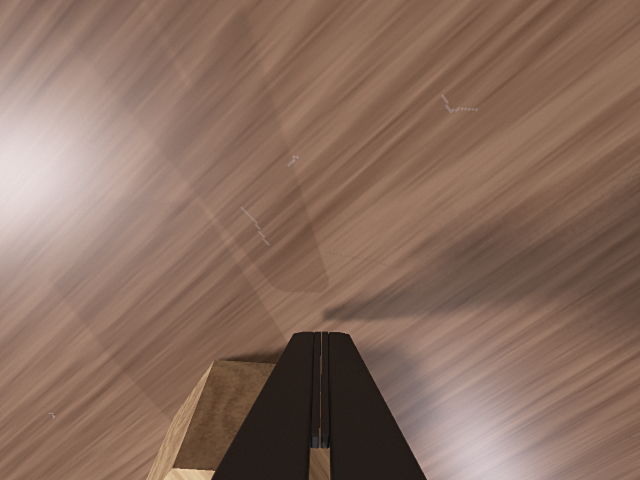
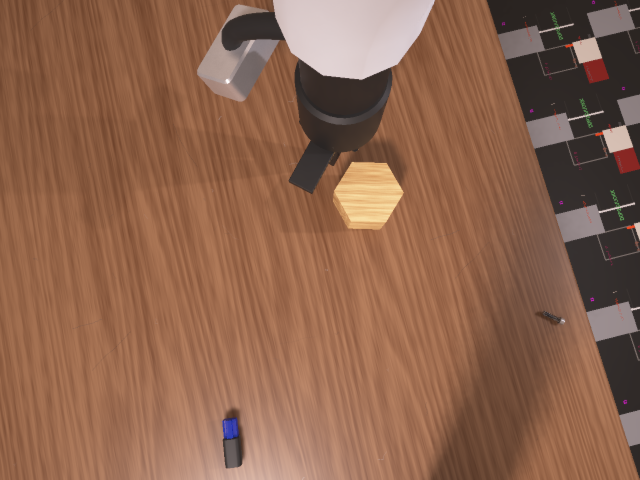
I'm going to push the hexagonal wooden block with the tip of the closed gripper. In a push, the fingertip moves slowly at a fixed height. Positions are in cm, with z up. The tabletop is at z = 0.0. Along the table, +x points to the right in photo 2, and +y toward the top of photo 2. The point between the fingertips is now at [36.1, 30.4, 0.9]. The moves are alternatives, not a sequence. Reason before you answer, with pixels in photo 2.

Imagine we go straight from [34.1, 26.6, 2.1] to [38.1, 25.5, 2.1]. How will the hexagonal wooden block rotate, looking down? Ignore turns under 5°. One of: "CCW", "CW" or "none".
Center of mass: [366, 197]
Path: [313, 195] to [359, 207]
Looking along the push, its line passes 1.1 cm right of the center of mass.
Pushing on the right turns it counterclockwise.
Answer: CCW

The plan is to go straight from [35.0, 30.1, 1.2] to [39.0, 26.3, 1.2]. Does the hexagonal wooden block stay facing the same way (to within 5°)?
Center of mass: [366, 197]
Path: [323, 160] to [367, 201]
The line of the push goes through the center of mass.
That leaves almost no lever to turn it.
Answer: Yes.

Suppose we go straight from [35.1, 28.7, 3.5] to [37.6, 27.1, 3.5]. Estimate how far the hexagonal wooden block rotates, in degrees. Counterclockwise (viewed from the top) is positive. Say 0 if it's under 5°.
Center of mass: [366, 197]
Path: [324, 168] to [354, 185]
Looking along the push, its line passes 0.1 cm right of the center of mass.
That leaves almost no lever to turn it.
Answer: 0
